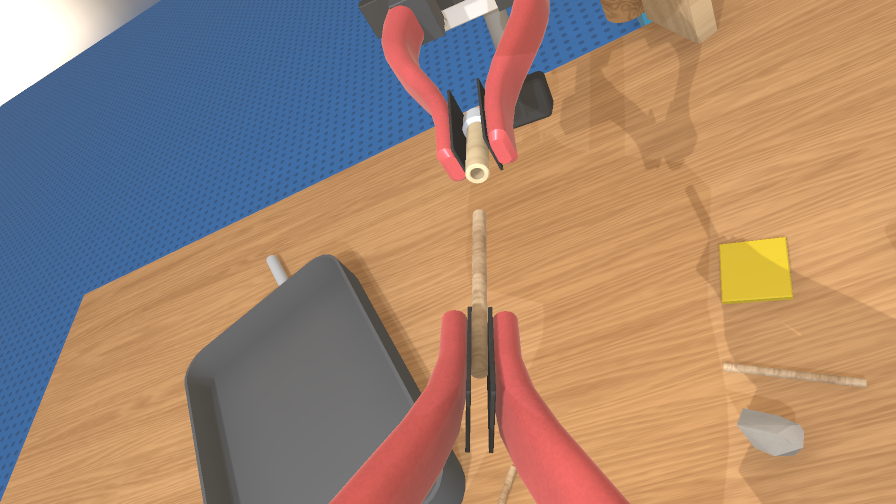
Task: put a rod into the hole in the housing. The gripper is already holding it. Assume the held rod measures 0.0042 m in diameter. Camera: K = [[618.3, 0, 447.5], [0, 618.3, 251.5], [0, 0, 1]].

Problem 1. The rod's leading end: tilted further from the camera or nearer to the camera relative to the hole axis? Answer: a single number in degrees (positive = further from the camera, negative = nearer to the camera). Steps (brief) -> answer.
If it were straight, the rod would be seen about 39° from end-on
It's seen about 39° from end-on
Its rear end leans 39 - 39 = 0°
Answer: 0

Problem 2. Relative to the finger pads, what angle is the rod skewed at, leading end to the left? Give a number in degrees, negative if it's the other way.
0
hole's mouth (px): [477, 174]
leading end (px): [479, 214]
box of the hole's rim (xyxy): [470, 168, 484, 180]
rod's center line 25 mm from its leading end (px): [479, 270]
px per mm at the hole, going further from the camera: 2.5
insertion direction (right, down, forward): [0.04, -0.67, 0.74]
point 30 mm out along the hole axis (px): [477, 232]
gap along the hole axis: 20.6 mm
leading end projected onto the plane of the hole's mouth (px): [479, 176]
